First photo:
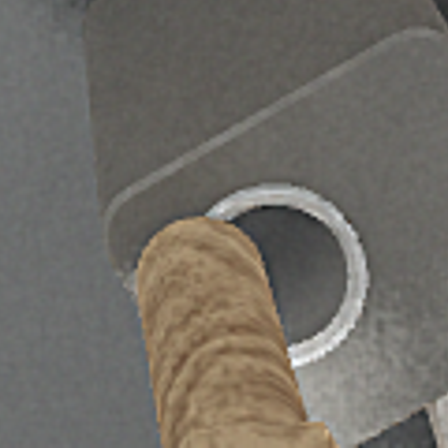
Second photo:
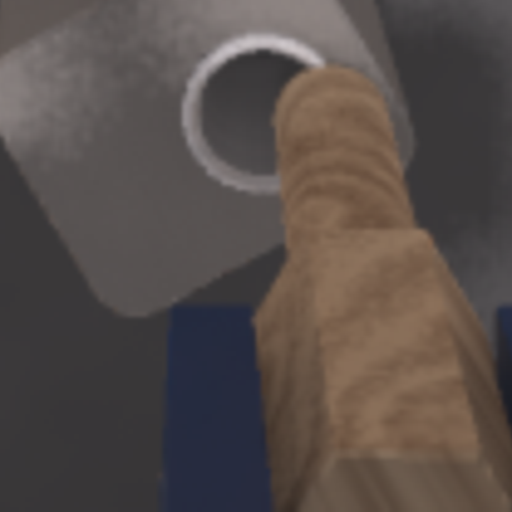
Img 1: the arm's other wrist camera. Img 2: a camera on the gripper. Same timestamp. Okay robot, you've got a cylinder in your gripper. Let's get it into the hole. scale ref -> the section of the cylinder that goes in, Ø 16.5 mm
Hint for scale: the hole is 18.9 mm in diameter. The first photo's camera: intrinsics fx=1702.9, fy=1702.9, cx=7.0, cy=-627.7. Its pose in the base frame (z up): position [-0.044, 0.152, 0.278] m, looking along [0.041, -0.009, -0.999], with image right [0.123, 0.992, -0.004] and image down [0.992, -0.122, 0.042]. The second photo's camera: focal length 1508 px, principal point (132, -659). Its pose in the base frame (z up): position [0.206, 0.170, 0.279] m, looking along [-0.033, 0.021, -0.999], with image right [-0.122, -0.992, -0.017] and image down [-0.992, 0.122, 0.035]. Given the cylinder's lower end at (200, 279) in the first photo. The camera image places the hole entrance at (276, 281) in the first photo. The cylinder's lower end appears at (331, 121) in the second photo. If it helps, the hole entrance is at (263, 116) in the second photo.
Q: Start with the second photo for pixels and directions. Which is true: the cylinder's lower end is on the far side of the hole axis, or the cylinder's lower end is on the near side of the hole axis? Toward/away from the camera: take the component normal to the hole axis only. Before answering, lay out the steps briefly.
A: The second photo: tip at (331, 121), hole at (263, 116)
The first photo: tip at (200, 279), hole at (276, 281)
Let g be the gap along the axis, d the offset away from the second photo's camera, and s the offset to the right in the second photo
s ≈ 9.5 mm
In the second photo it looks 1.6 mm out along the axis: 0.49 g + 0.87 d - 0.03 s = 1.6
In the first photo it looks -2.3 mm out along the axis: 0.52 g - 0.85 d - 0.08 s = -2.3
Solving: g = 0.3 mm, d = 2.0 mm
=> Far side

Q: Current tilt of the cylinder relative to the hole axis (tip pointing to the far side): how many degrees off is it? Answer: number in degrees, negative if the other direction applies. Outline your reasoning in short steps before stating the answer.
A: If it were straight, the cylinder would be seen about 30° from end-on
It's seen about 29° from end-on
Its rear end leans 30 - 29 = 1° to the near side, so its tip points to the far side
=> 1

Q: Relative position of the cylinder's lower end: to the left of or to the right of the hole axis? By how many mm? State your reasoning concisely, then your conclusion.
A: Tip at (331, 121), hole at (263, 116)
Gap along the axis ≈ 0.4 mm
Pushed straight in, it lands at (331, 120)
Its miss has a component of 66.0 px right
Scale that way ≈ 6.92 px/mm
Offset = 66.0 / 6.92 = 9.5 mm
=> 9.5 mm right

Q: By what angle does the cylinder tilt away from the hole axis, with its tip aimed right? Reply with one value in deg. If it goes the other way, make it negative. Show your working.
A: Tip at (331, 121)
50 mm back along its center line: (372, 363)
If it were straight, that would be at (383, 369)
The difference has a component of 9.3 px left
At about 9.0 px/mm, that's 9.3 / 9.0 = 1.0 mm
Its rear end leans asin(1.0 / 50) = 1° that way, so its tip points right
=> 1
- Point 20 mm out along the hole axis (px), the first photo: (302, 380)
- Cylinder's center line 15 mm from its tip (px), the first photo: (217, 353)
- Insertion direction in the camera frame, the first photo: [0.00, -0.04, 1.00]
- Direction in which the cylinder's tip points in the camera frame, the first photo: [-0.02, -0.06, 1.00]
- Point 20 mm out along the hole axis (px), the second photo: (274, 200)
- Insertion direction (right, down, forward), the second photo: [0.02, -0.03, 1.00]
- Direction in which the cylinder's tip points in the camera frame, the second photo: [0.04, -0.02, 1.00]
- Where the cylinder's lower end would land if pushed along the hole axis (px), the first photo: (200, 277)
